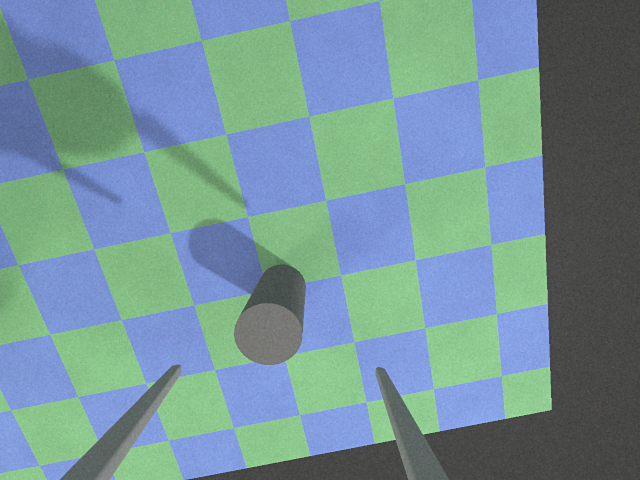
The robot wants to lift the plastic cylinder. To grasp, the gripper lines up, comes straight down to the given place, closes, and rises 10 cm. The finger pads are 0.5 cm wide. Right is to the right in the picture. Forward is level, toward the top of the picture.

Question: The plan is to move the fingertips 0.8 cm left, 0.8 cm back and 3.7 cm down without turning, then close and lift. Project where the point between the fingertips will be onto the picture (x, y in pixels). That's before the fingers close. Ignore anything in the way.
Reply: [272, 337]

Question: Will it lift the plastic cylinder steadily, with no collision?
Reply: No.
